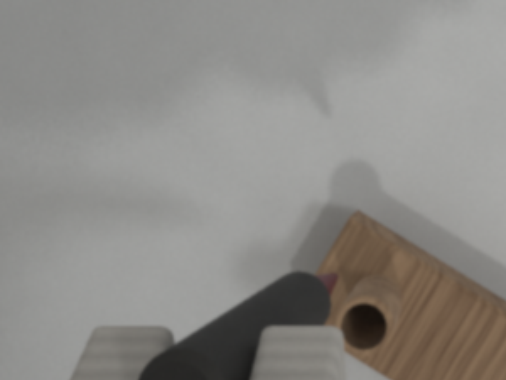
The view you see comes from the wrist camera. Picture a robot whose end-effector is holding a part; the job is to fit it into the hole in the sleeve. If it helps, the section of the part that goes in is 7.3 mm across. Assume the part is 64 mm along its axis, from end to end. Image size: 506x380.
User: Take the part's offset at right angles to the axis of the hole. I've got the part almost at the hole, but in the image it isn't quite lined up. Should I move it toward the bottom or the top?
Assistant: bottom
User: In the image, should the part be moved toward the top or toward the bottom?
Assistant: Bottom
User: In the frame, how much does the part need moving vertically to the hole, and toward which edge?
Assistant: 9.7 mm, toward the bottom edge
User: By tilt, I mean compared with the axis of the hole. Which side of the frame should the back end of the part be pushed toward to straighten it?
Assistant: Right
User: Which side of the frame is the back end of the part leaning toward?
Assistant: Left
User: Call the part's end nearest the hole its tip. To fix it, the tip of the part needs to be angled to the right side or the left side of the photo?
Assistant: It needs to be angled to the left side.
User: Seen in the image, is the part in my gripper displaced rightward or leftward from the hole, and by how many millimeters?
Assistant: Leftward, 4.2 mm
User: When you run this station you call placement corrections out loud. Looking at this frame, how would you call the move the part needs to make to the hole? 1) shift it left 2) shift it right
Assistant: 2
